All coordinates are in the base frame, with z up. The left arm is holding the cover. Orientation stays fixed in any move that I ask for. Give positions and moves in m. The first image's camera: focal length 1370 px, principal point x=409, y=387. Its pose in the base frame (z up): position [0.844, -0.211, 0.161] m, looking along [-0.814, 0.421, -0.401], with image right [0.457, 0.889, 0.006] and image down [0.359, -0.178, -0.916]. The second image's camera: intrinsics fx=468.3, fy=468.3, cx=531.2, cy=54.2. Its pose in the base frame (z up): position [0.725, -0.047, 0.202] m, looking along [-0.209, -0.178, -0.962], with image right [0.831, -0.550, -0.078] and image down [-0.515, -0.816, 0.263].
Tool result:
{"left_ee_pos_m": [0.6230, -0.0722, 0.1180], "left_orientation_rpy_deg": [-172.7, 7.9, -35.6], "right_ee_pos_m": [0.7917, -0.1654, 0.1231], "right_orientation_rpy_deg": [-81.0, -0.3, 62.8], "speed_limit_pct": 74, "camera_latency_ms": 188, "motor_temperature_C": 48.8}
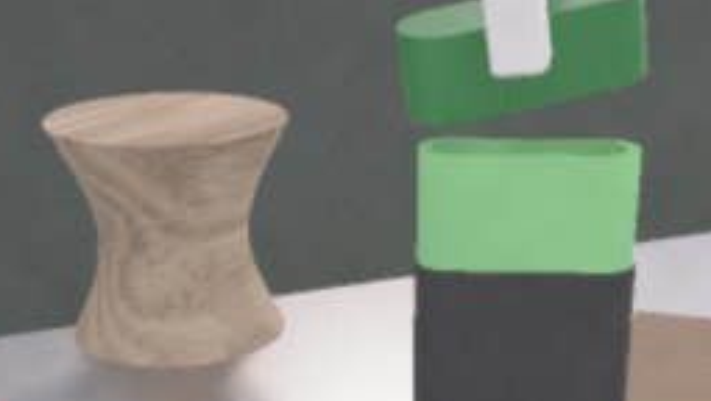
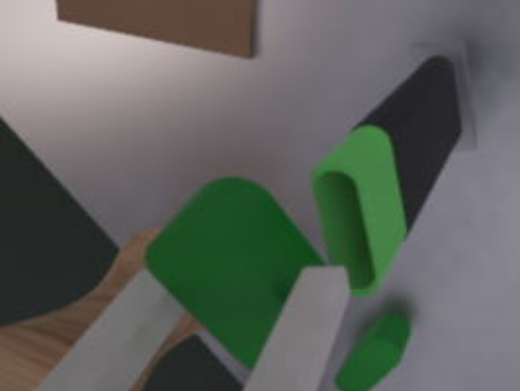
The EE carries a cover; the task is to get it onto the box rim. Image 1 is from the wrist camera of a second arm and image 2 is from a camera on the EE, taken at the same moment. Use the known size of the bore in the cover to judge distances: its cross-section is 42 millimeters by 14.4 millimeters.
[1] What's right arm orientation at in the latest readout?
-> [-81.0, -0.3, 62.8]
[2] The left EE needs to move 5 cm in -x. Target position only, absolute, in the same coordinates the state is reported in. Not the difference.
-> [0.5730, -0.0722, 0.1180]
